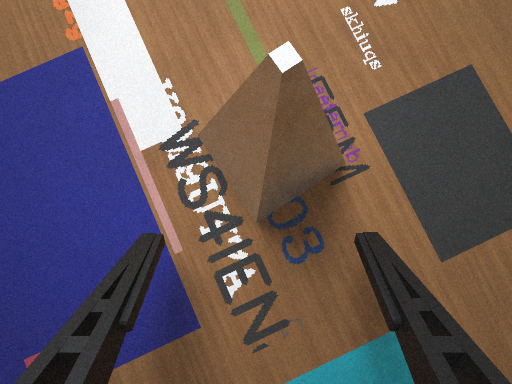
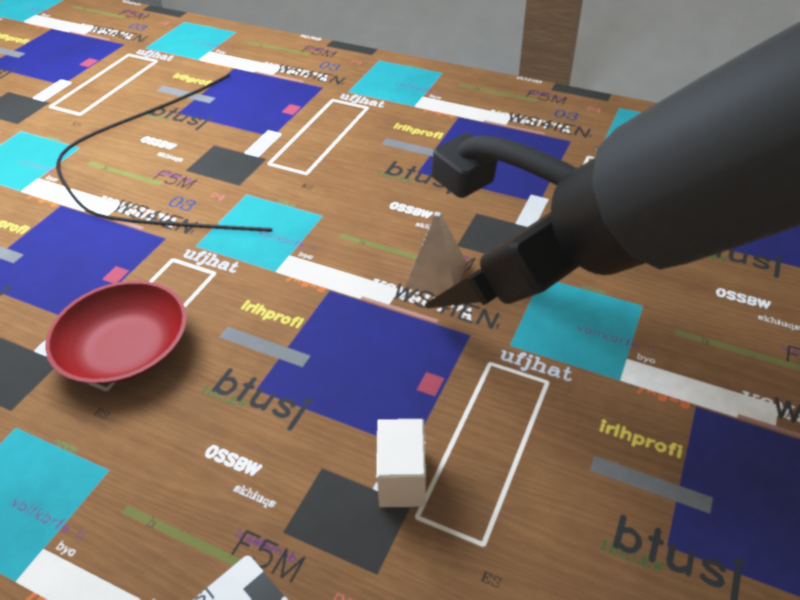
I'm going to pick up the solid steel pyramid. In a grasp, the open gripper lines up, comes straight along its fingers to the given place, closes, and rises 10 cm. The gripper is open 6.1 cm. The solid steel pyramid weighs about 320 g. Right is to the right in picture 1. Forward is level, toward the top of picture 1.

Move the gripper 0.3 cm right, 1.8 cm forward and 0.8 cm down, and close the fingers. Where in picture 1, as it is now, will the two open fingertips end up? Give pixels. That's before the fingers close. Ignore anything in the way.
(183, 184) and (355, 183)

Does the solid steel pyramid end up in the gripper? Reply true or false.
false

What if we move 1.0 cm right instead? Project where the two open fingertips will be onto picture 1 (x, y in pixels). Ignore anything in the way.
(197, 237) and (387, 236)

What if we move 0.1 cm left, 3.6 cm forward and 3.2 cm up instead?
(119, 83) and (389, 81)

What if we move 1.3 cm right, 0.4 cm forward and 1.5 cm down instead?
(211, 223) and (375, 223)

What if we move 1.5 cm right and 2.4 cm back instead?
(209, 315) and (405, 314)

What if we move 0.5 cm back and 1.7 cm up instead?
(142, 260) and (377, 259)
